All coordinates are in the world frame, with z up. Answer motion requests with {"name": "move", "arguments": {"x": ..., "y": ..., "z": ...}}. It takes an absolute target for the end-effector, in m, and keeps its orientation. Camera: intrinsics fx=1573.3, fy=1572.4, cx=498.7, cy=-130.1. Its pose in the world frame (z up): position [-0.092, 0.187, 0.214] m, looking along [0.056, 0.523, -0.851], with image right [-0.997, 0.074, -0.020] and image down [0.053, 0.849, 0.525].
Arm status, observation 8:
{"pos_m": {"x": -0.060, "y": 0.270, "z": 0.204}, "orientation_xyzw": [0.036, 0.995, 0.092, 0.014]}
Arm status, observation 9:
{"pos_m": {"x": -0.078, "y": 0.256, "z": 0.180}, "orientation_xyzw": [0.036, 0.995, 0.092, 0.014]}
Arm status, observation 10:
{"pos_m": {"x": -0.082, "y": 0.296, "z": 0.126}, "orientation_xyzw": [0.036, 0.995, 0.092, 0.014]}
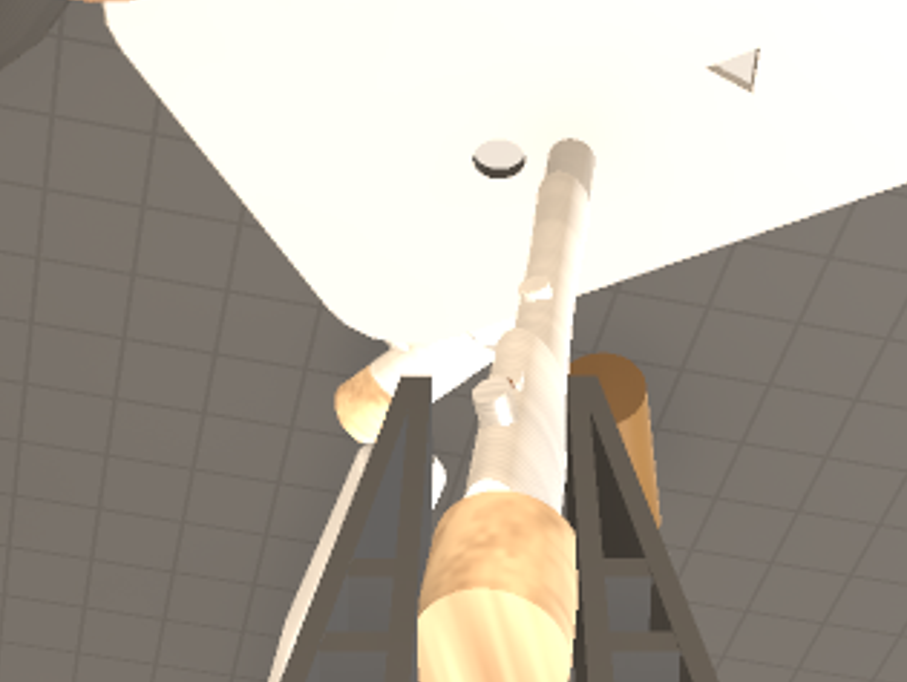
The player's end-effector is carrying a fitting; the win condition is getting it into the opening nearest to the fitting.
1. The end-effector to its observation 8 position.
{"name": "move", "arguments": {"x": -0.060, "y": 0.270, "z": 0.204}}

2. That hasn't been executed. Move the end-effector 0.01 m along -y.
{"name": "move", "arguments": {"x": -0.082, "y": 0.286, "z": 0.126}}
